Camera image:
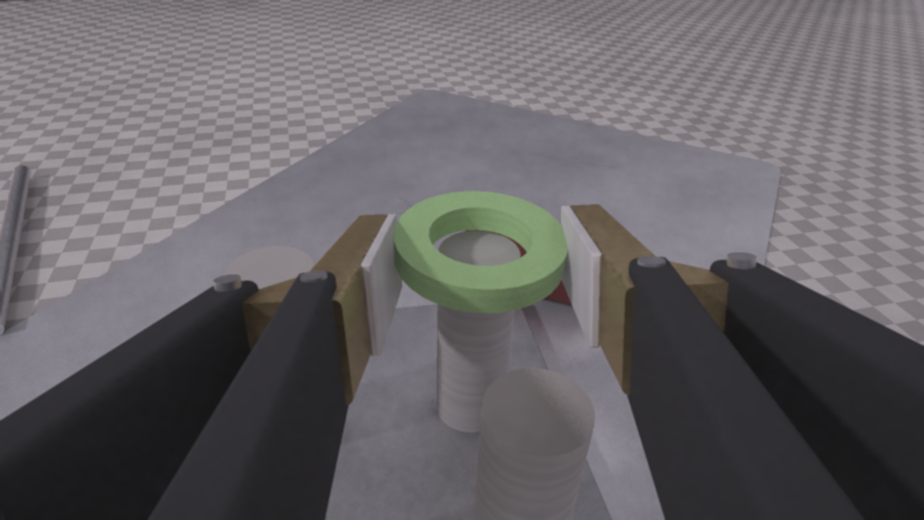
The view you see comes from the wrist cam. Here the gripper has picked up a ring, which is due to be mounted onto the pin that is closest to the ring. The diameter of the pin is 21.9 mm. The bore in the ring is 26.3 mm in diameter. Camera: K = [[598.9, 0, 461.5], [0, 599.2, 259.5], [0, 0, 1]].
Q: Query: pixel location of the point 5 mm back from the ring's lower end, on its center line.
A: (480, 241)
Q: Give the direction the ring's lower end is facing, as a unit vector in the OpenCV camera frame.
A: [-0.05, 0.81, 0.59]
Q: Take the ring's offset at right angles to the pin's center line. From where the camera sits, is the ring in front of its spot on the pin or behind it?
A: in front
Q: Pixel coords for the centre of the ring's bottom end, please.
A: (479, 257)
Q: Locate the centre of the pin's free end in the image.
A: (479, 252)
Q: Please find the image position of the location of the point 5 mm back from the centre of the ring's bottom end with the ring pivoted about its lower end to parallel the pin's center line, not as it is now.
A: (480, 241)
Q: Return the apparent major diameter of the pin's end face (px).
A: 82 px
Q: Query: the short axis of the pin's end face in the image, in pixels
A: 47 px
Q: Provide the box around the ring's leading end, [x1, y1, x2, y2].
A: [394, 213, 563, 313]
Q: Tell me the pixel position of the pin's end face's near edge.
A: (477, 277)
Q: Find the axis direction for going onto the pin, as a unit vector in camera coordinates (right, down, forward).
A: [-0.03, 0.81, 0.58]
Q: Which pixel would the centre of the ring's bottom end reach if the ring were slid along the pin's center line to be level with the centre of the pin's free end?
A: (478, 263)
